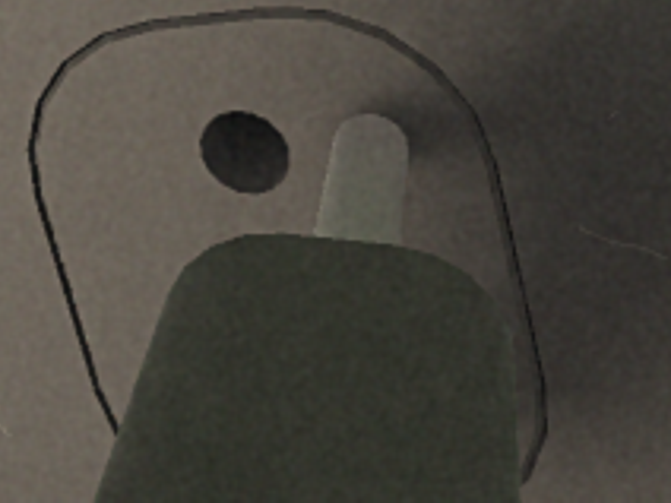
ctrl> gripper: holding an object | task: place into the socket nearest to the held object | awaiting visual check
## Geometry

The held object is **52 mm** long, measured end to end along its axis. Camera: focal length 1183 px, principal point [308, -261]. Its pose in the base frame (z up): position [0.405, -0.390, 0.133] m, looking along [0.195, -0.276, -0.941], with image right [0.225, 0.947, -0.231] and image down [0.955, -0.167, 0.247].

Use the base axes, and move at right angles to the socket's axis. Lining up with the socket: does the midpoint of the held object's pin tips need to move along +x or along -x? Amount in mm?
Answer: +x, 0.5 mm
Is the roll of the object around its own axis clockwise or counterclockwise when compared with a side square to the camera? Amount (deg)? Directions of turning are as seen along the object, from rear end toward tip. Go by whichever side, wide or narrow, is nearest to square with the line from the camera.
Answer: Counterclockwise, 5 degrees
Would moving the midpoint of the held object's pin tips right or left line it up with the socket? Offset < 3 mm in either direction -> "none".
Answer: Left
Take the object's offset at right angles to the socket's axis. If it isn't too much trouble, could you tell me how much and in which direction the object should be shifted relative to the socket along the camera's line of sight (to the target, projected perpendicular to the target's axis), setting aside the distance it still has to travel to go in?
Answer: 3.2 mm away from the camera
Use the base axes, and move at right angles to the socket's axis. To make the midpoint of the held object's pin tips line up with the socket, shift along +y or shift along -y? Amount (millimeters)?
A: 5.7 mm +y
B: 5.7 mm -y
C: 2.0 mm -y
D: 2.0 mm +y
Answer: B
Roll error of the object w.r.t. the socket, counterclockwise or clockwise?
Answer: Clockwise
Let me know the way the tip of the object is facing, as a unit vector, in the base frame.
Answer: [-0.02, -0.10, -1.00]
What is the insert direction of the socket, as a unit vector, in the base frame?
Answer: [0.00, 0.00, -1.00]
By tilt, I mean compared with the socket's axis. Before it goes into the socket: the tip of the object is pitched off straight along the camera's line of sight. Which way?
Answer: Away from the lens
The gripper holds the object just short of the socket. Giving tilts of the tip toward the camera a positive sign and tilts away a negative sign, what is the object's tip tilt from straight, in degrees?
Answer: -2°
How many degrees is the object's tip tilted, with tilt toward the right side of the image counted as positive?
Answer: -5°
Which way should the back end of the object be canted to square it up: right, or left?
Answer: It should be canted left.
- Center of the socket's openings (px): [280, 288]
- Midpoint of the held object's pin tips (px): [366, 281]
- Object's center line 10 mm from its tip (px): [349, 411]
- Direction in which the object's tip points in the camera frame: [0.13, -0.25, 0.96]
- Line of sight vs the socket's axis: 42 degrees
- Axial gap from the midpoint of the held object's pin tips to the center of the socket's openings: 0.4 mm
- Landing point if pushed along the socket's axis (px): [367, 276]
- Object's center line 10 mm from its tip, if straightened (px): [331, 410]
